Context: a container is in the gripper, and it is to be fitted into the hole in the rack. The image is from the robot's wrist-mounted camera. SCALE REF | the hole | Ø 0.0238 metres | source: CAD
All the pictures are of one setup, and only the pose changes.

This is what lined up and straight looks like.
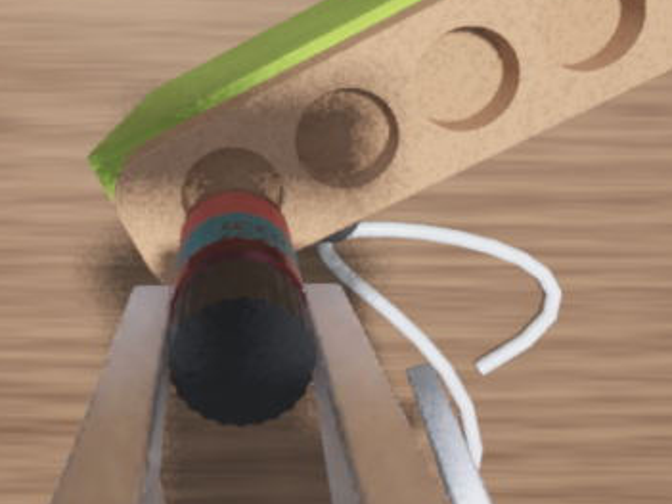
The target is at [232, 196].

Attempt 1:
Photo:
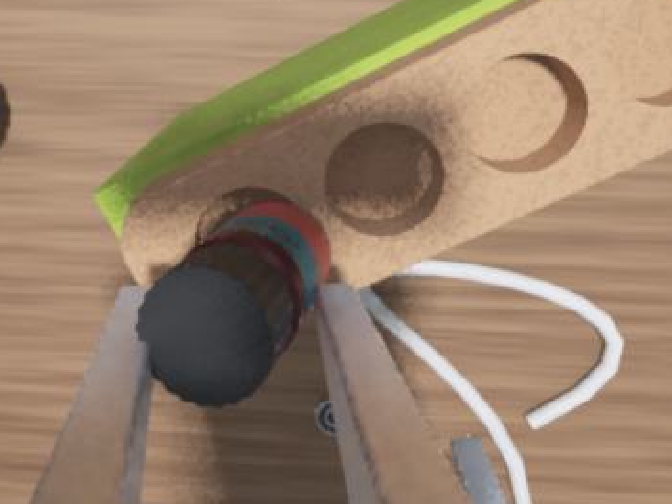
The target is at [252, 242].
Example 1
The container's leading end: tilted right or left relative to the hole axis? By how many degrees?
Right, 15°
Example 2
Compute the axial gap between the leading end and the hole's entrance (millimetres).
3.6 mm

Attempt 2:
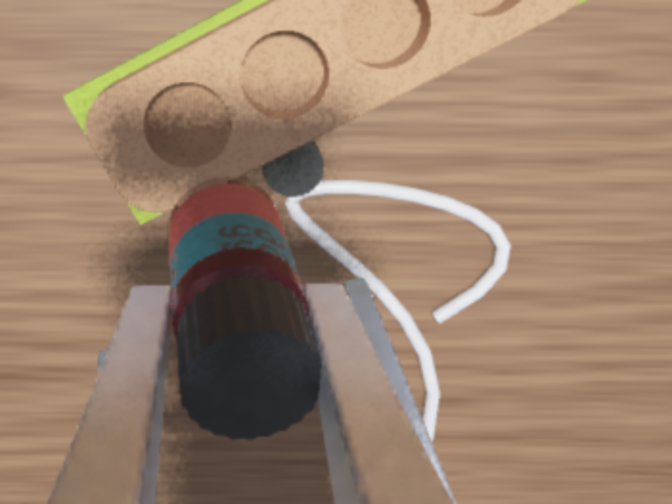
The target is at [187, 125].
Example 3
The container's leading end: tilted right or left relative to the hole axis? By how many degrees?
Left, 5°
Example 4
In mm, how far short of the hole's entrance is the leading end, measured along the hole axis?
Can't tell exactly from nearly end-on: roughly 45 to 65 mm. A side view would help.

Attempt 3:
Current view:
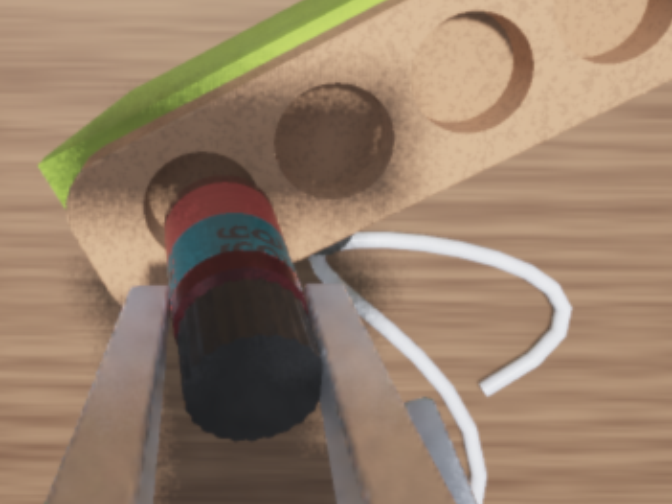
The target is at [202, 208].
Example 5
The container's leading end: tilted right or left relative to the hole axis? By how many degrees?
Left, 7°
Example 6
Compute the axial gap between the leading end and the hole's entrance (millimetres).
3.3 mm

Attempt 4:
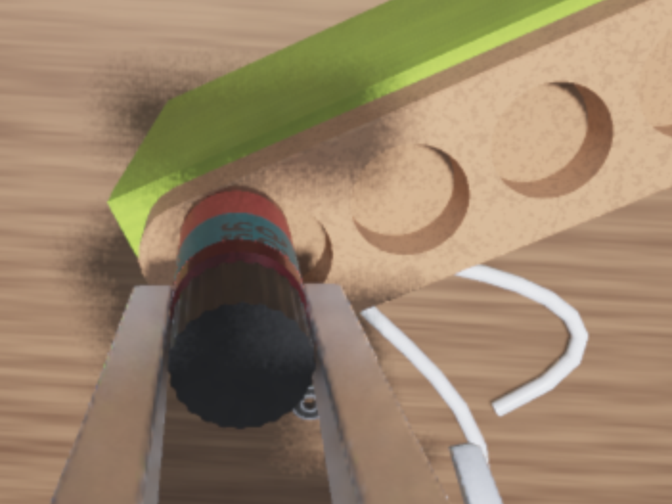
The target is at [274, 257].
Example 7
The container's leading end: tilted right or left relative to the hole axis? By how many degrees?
0°
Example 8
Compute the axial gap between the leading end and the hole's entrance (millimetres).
0.4 mm

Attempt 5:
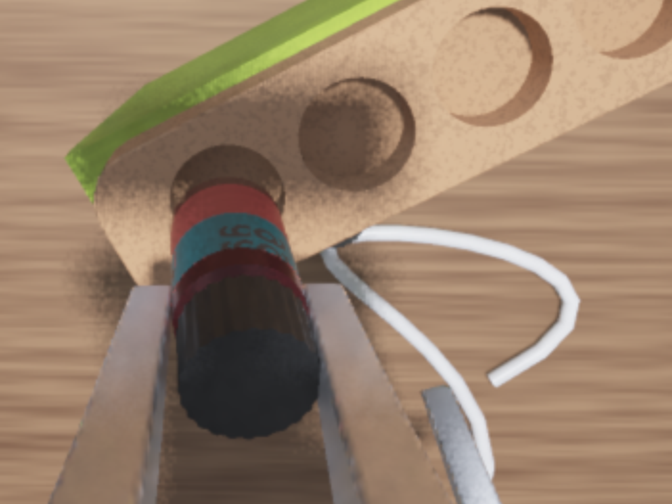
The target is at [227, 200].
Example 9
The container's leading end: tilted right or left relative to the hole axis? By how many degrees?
Left, 4°
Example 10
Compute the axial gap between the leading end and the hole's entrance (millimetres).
6.2 mm

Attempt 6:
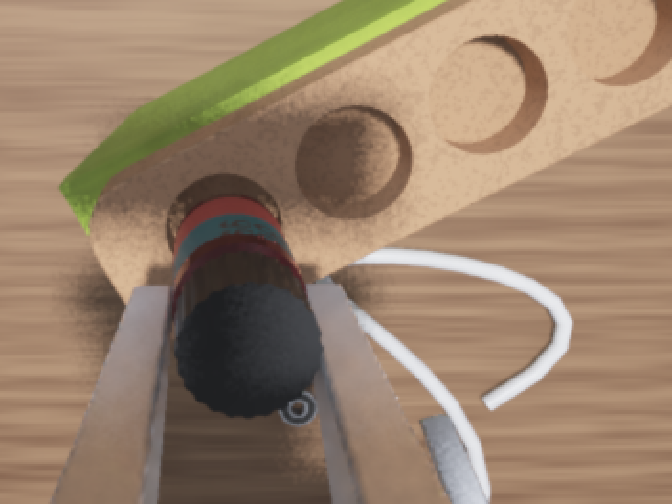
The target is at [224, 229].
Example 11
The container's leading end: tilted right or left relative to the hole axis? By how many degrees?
Left, 2°
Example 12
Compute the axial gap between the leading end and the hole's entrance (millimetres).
2.7 mm
